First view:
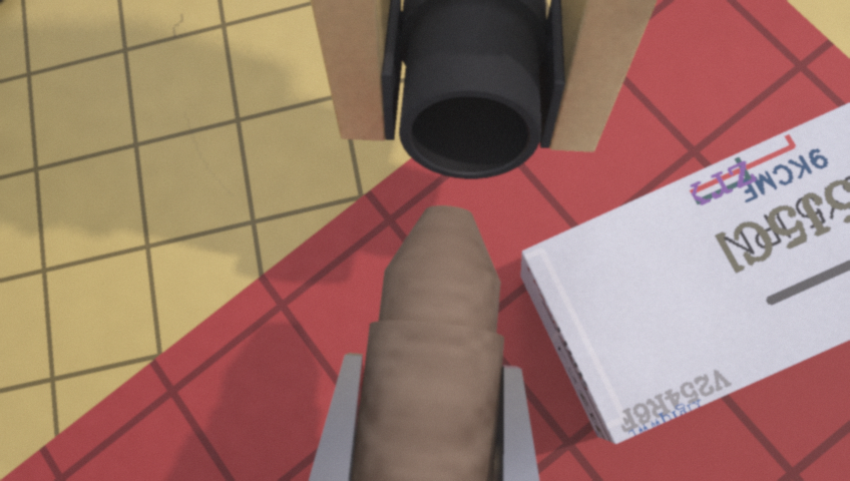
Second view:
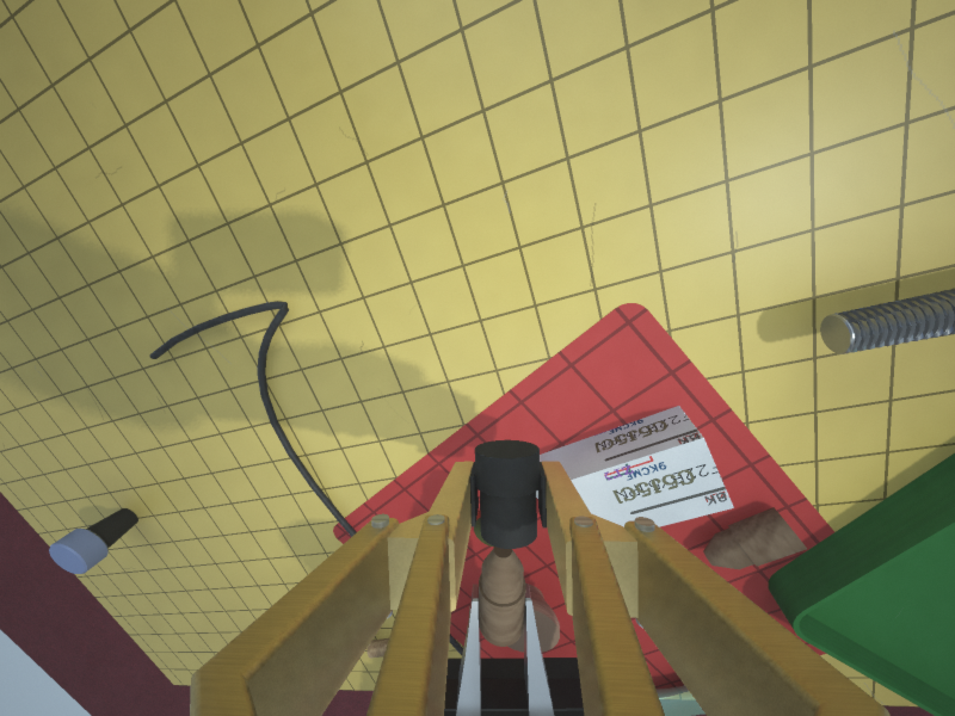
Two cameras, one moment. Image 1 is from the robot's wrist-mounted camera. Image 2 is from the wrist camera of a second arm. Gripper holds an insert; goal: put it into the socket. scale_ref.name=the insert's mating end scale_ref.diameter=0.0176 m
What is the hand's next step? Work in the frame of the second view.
Swing the insert's tail end 2 degrees right and 18 degrees towards the camera, pivoting on its leading end. Shift the insert 2.5 mm right and 5.8 mm towards the camera. Then push it straight in.
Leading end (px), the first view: [448, 212]
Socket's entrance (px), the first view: [469, 138]
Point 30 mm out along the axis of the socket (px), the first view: [462, 313]
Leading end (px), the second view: [503, 550]
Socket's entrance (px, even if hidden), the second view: [508, 533]
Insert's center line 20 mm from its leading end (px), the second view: [502, 586]
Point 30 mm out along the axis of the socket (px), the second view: [510, 609]
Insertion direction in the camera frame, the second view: [-0.03, -1.00, -0.02]
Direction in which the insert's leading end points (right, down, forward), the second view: [0.00, -0.95, -0.32]
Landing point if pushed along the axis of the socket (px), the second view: [502, 525]
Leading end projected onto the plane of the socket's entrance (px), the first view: [451, 160]
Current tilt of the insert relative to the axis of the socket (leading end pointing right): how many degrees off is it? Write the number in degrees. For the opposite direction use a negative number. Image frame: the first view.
3
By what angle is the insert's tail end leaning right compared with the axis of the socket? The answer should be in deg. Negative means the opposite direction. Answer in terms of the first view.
-3
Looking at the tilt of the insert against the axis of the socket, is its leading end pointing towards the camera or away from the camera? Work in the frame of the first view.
Towards
